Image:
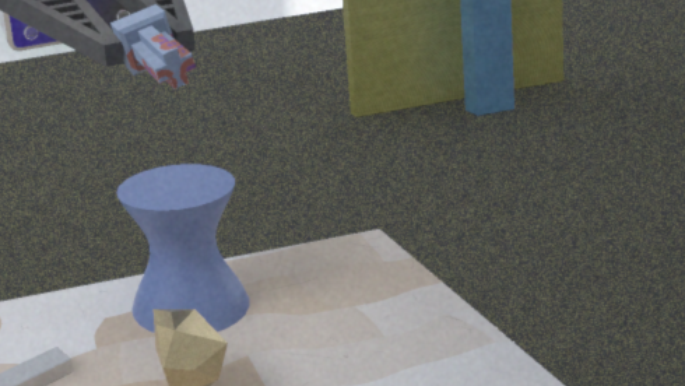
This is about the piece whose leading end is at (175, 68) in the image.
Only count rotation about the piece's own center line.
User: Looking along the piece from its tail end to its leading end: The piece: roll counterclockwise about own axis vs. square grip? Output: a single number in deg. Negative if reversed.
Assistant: -13
